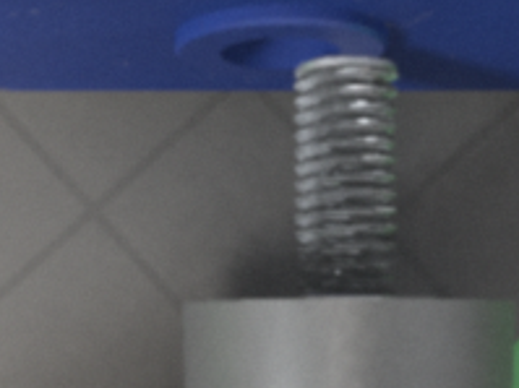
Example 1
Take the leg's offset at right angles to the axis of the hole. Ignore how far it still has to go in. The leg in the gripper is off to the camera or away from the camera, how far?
Away from the camera, 5.1 mm.

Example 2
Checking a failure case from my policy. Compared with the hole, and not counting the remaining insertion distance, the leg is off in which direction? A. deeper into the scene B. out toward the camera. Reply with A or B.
A

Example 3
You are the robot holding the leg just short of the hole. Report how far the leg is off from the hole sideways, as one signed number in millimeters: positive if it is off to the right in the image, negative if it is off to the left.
+6.1 mm

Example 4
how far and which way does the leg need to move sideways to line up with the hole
6.1 mm left
